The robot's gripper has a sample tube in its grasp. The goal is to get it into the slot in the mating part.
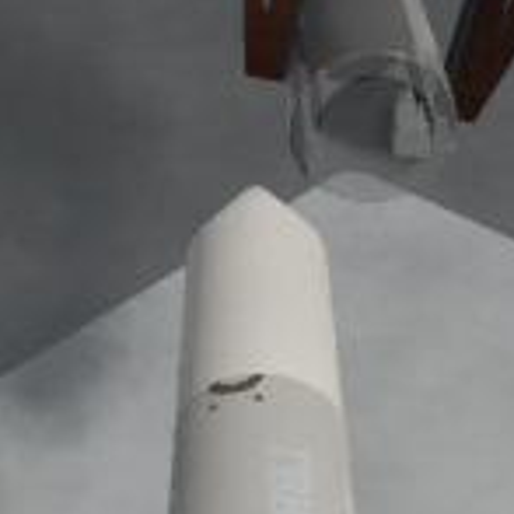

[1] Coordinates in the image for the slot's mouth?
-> (373, 131)
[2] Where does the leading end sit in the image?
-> (255, 201)
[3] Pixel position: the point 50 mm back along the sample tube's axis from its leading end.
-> (260, 474)
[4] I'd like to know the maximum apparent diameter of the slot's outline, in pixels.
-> 121 px
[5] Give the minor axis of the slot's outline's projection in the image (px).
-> 107 px
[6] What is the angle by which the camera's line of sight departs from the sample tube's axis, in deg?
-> 31°
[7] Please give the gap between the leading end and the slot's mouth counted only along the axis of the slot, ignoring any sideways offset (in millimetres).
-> 21.6 mm
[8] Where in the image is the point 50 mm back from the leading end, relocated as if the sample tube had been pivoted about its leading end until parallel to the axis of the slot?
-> (260, 474)
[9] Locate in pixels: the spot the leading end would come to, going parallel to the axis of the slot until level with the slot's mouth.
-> (254, 123)
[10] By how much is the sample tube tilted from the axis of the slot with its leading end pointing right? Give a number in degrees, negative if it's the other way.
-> 0
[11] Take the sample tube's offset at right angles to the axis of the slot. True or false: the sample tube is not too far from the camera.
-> True
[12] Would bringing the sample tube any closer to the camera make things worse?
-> Yes
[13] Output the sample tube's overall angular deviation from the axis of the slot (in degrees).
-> 0°
